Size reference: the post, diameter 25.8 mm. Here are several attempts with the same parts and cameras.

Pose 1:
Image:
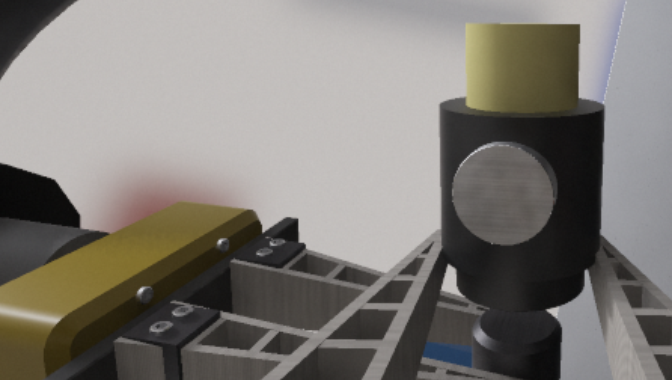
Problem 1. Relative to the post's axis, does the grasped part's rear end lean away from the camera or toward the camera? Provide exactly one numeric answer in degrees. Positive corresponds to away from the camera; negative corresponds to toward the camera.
3
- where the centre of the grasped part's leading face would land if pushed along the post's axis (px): (519, 326)

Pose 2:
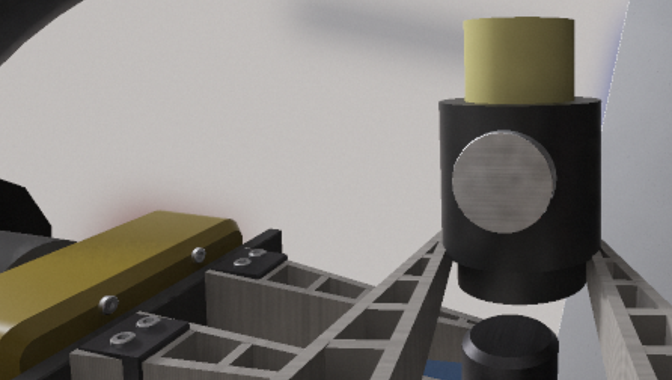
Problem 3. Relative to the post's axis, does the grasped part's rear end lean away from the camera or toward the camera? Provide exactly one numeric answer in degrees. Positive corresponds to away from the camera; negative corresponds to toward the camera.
4
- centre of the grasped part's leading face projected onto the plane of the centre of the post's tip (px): (521, 317)

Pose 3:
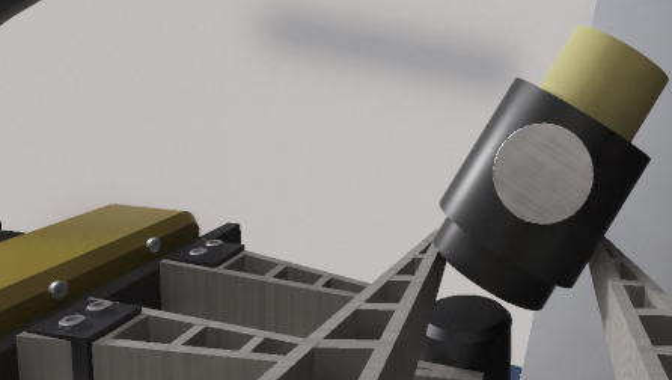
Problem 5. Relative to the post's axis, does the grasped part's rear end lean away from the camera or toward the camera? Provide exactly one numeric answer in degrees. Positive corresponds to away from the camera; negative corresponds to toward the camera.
7
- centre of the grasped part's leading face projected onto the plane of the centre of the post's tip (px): (487, 305)

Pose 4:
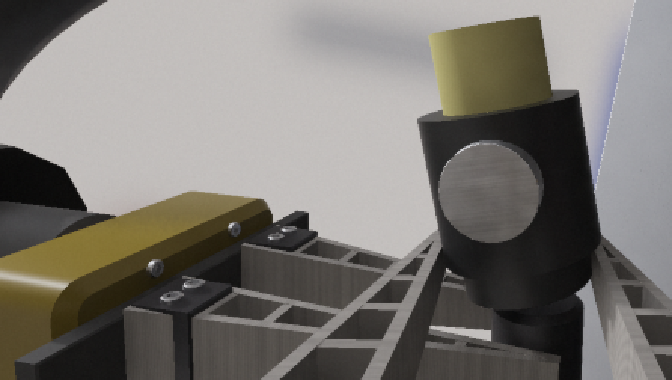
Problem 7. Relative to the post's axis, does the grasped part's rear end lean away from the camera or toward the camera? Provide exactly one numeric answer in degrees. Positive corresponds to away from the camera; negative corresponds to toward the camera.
0
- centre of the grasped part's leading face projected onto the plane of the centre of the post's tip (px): (528, 297)

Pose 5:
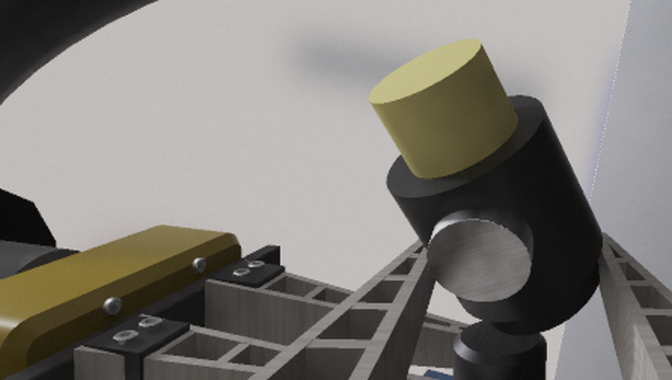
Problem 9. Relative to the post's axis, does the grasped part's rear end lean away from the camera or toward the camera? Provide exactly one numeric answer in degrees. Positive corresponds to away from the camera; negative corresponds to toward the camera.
-20
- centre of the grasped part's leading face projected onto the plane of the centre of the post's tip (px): (541, 327)

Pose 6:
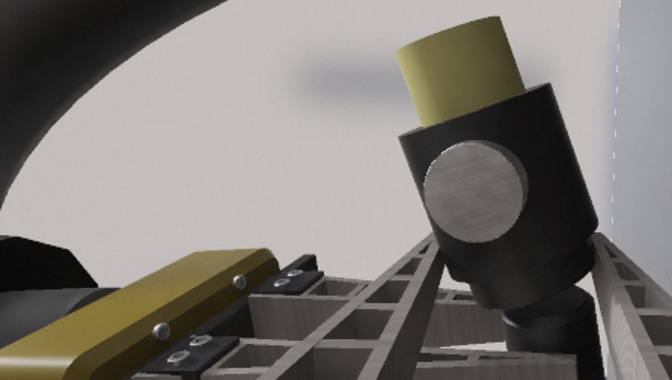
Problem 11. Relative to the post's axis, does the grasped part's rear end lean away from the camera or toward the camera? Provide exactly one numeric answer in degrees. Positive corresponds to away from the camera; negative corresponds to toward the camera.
2
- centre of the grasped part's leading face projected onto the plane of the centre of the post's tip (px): (538, 295)

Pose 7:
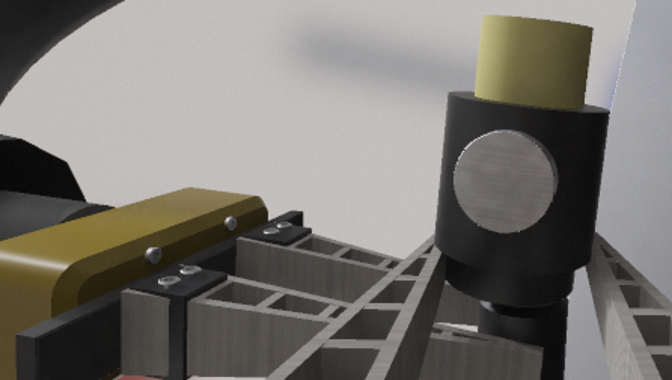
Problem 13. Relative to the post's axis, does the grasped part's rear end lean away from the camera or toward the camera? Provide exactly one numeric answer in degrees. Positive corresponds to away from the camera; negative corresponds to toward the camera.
0
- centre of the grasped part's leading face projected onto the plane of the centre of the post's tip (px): (508, 298)

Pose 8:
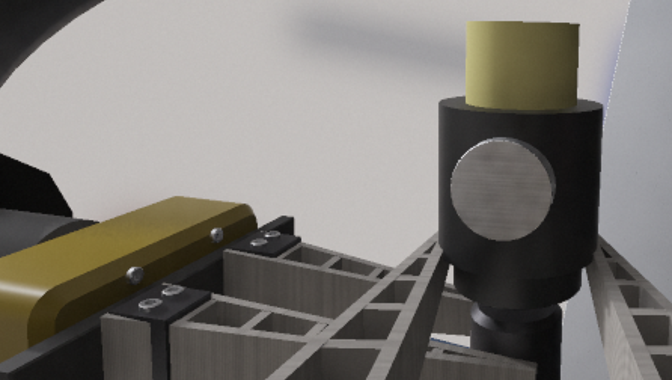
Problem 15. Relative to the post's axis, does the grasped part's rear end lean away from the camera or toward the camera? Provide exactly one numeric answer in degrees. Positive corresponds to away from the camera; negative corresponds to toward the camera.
0
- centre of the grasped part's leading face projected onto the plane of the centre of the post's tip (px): (516, 304)
